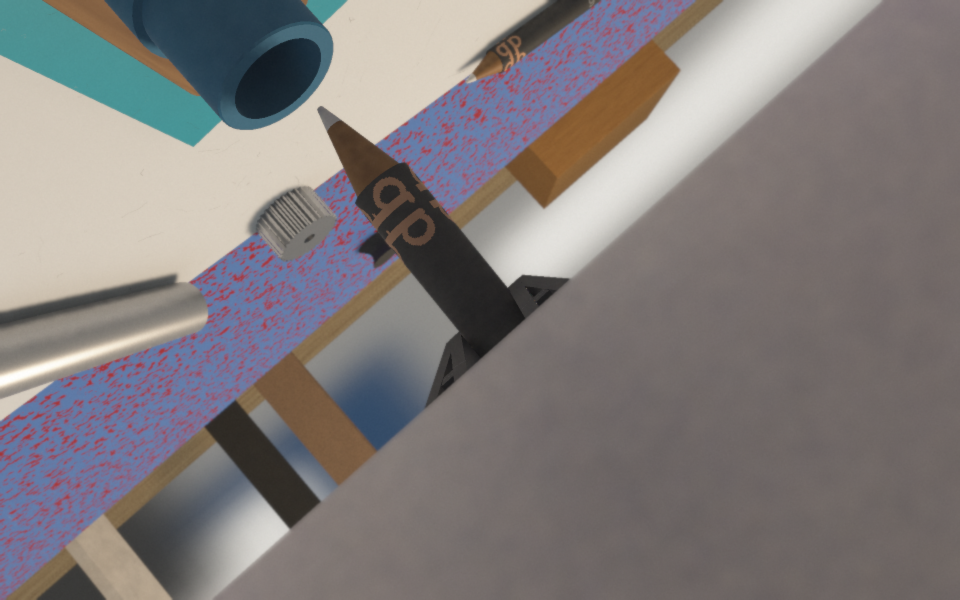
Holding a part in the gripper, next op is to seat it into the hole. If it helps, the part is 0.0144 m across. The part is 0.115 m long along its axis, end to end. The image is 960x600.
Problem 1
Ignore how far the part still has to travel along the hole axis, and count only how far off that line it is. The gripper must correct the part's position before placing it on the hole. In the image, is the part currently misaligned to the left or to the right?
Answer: To the right
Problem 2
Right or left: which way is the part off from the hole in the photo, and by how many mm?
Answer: Right, 2.4 mm
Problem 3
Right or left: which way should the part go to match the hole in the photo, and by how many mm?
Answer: Left, 2.4 mm
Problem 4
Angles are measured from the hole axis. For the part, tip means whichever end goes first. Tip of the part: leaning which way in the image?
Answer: Right
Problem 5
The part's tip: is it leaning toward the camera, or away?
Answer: toward
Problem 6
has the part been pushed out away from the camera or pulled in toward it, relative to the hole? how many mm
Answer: pushed out away from the camera, 5.3 mm
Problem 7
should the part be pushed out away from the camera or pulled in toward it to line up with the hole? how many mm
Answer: pulled in toward the camera, 5.3 mm
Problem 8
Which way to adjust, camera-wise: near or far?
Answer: Near.
